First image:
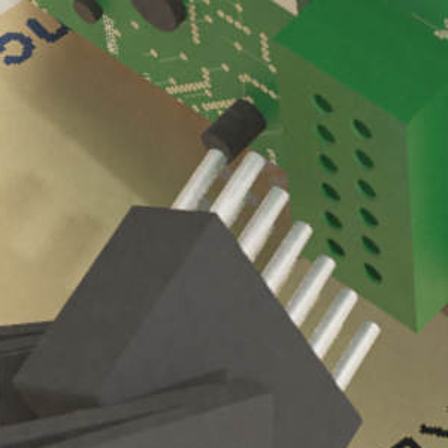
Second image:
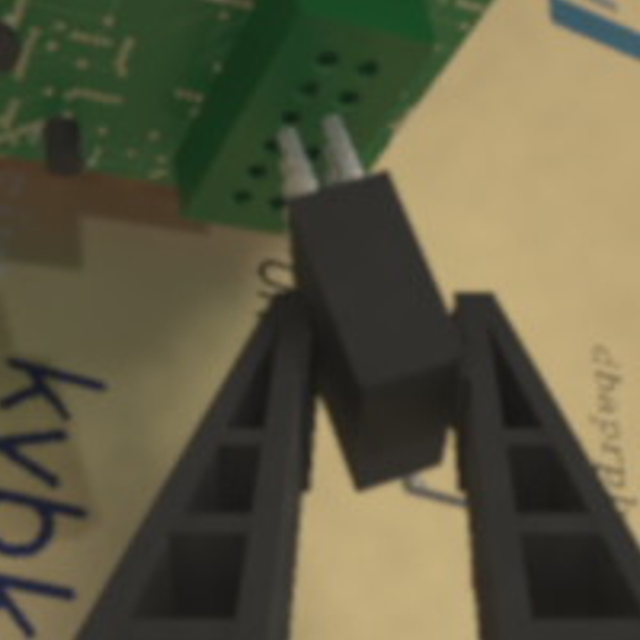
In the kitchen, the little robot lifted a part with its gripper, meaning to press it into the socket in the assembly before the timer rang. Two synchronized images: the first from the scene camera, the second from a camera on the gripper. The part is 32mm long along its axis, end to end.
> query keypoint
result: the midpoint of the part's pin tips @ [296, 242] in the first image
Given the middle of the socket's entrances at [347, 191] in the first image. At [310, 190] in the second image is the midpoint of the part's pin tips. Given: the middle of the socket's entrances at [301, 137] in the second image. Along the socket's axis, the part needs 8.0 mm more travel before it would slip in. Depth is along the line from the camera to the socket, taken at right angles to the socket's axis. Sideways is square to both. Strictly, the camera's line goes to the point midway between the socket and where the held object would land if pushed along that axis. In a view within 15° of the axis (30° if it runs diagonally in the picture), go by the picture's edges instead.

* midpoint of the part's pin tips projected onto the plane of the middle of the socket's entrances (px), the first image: [347, 191]
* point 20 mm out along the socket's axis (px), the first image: [217, 321]
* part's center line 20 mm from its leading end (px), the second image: [368, 335]

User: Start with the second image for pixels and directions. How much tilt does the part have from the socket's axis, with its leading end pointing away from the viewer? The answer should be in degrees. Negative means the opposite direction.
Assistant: -6
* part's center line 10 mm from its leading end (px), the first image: [247, 318]
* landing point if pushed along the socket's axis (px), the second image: [300, 137]

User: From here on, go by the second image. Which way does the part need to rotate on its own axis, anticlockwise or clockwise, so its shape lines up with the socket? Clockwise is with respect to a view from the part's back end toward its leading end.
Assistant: clockwise

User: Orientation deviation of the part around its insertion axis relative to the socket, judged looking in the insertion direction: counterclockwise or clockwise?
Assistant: counterclockwise

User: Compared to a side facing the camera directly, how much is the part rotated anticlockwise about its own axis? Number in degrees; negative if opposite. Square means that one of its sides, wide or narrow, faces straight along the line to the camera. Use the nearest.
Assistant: -11
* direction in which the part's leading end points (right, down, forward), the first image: [0.46, -0.72, 0.52]

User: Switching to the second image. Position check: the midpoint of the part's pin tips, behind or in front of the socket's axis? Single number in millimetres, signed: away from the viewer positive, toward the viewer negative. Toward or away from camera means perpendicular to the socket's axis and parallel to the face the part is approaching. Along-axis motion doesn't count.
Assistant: 0.0
